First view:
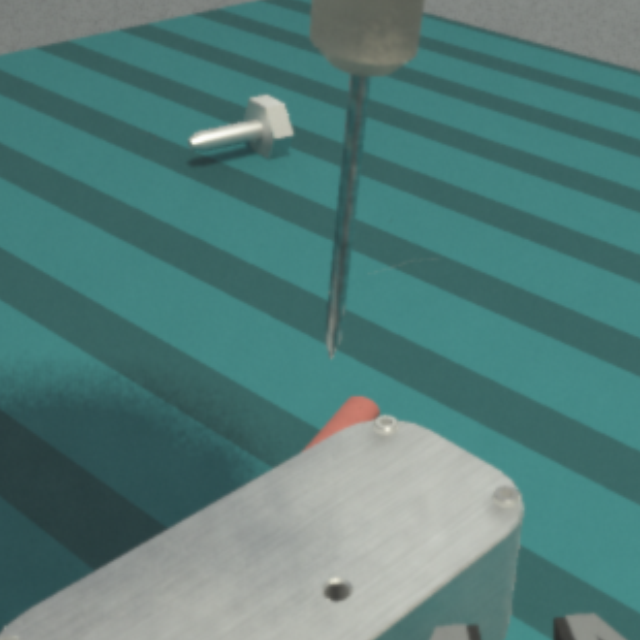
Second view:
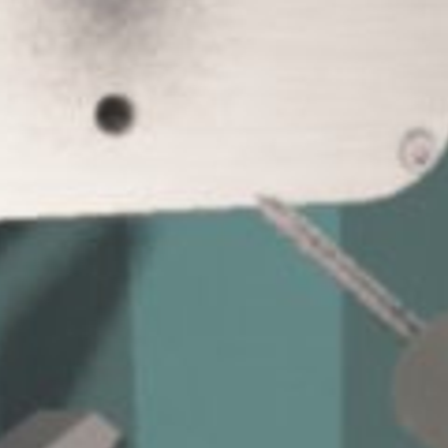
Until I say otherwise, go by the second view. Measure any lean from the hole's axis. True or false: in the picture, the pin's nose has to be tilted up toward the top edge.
False
